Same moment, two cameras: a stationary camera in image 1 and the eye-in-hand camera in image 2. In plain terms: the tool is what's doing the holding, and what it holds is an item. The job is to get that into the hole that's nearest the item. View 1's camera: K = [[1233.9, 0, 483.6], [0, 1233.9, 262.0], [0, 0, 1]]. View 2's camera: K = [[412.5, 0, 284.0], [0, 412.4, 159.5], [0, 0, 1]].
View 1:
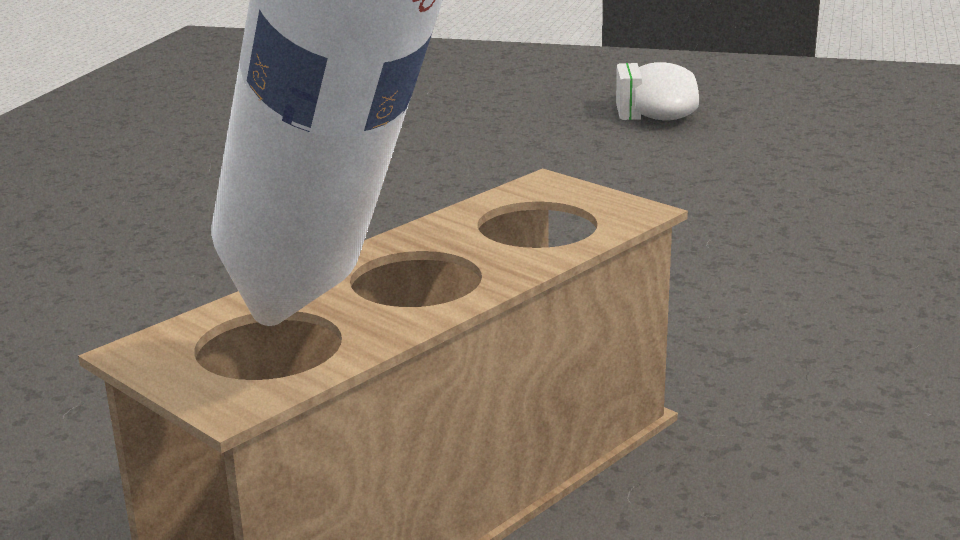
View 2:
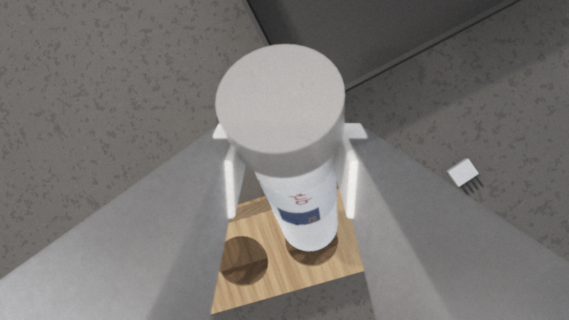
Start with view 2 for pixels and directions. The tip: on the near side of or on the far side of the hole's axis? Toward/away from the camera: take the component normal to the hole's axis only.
near side
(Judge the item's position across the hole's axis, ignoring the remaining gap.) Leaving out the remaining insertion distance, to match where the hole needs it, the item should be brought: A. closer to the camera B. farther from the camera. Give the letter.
B
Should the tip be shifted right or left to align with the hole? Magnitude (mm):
1 mm left
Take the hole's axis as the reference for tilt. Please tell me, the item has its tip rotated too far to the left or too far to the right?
Too far to the right.
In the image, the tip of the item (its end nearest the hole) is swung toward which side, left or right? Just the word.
right
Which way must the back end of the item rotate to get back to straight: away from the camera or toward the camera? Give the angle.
Away from the camera, 31°
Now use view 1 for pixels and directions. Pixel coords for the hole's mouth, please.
[268, 343]
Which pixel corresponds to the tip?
[268, 311]
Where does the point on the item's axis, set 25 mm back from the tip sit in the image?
[288, 230]
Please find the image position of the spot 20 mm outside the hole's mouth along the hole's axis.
[258, 250]
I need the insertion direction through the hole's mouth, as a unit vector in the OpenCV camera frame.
[0.02, 0.91, 0.41]
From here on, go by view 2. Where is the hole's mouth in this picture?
[311, 240]
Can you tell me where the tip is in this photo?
[312, 236]
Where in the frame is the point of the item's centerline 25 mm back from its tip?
[309, 222]
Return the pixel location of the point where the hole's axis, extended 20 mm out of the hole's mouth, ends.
[310, 252]
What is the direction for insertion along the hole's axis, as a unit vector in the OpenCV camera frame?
[0.09, -0.11, 0.99]
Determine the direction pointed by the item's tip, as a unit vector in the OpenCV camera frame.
[0.12, 0.43, 0.89]
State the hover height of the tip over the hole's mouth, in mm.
9
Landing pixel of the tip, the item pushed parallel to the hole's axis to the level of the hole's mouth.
[313, 231]
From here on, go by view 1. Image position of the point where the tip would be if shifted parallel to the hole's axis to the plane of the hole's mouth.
[273, 355]
